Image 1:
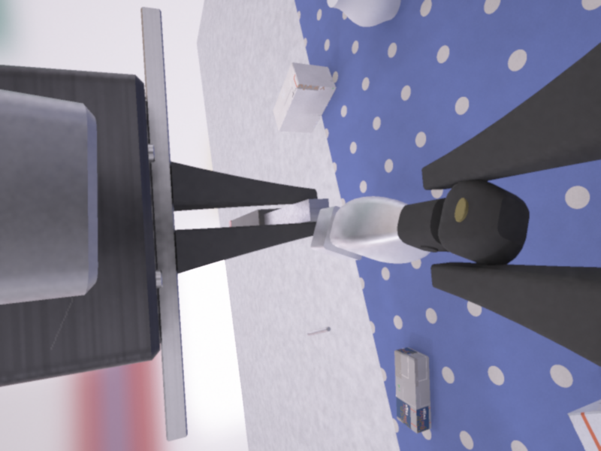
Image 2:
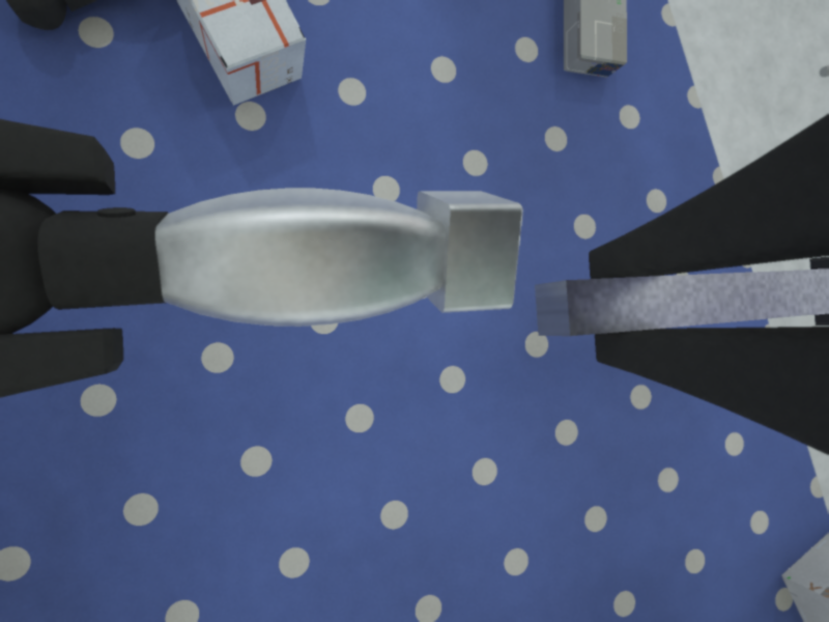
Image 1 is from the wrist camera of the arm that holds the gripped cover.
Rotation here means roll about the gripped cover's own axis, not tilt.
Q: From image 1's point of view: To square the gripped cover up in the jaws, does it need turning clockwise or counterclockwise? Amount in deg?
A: 21 degrees counterclockwise
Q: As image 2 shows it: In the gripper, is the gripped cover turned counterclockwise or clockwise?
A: clockwise
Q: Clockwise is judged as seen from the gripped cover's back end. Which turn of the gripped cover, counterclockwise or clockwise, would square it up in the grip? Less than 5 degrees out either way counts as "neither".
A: counterclockwise
